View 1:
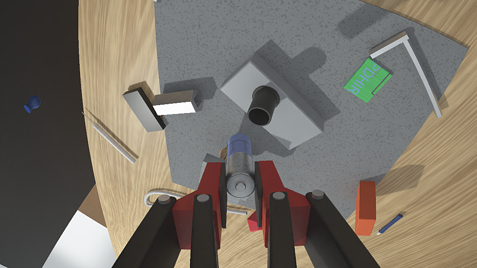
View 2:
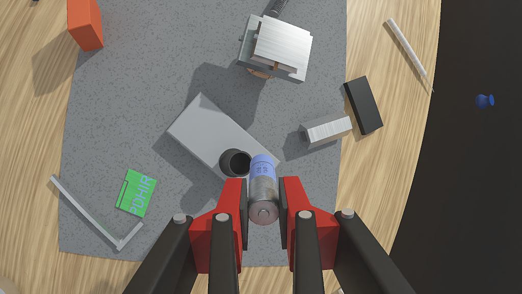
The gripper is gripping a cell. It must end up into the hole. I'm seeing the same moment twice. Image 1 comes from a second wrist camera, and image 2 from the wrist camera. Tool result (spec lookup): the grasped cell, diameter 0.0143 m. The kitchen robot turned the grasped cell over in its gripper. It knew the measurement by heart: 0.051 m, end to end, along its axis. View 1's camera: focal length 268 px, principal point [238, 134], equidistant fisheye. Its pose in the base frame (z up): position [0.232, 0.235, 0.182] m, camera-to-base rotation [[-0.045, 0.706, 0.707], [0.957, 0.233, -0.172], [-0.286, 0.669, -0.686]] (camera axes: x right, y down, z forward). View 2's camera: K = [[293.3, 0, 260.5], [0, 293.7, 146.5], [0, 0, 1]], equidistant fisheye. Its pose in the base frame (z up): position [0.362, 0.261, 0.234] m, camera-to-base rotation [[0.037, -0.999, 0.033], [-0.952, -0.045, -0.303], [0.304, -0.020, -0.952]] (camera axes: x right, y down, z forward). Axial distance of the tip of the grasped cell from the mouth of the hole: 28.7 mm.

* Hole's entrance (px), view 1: [258, 117]
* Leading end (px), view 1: [239, 143]
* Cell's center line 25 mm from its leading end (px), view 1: [239, 161]
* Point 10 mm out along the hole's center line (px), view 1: [255, 126]
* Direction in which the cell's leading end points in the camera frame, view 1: [-0.01, -0.37, 0.93]
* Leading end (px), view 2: [262, 164]
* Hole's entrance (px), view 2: [240, 163]
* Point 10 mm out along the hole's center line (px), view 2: [244, 164]
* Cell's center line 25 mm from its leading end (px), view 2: [262, 185]
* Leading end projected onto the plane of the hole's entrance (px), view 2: [249, 163]
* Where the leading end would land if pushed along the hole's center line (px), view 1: [250, 115]
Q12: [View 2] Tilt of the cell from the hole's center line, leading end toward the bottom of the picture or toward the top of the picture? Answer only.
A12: Up
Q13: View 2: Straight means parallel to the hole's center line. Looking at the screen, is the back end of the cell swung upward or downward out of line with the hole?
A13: downward
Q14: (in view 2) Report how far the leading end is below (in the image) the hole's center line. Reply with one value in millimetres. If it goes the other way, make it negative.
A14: -0.4
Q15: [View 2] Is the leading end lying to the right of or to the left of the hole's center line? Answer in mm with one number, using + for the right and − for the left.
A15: 5.9
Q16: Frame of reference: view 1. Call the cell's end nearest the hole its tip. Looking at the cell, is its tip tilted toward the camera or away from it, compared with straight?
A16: away
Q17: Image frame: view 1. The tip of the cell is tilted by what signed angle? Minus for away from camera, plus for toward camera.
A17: -27°
